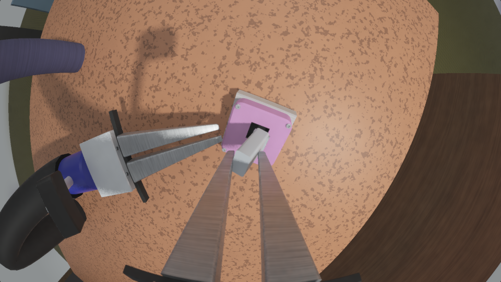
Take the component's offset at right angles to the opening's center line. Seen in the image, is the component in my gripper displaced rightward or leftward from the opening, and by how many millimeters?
Rightward, 5.2 mm

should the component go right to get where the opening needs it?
no

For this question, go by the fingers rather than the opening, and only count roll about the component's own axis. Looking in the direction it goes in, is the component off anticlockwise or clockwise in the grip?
clockwise

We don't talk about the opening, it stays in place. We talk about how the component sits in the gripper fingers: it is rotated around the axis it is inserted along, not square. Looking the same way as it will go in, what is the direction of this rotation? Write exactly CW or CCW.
CW

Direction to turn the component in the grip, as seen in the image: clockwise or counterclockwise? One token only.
counterclockwise

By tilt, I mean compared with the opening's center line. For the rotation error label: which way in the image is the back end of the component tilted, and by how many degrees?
Left, 15°

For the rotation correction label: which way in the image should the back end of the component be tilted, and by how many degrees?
Right, 15°
